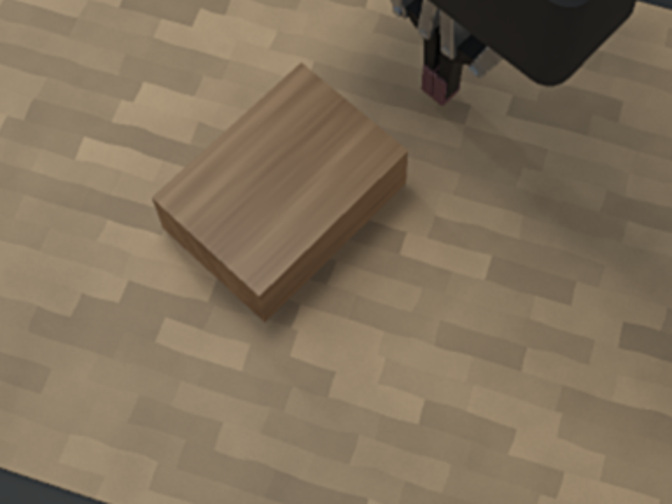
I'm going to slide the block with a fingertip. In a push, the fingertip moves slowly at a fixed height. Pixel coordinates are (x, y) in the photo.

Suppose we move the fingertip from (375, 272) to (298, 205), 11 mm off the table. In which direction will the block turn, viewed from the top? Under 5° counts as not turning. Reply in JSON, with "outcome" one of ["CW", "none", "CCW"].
{"outcome": "none"}
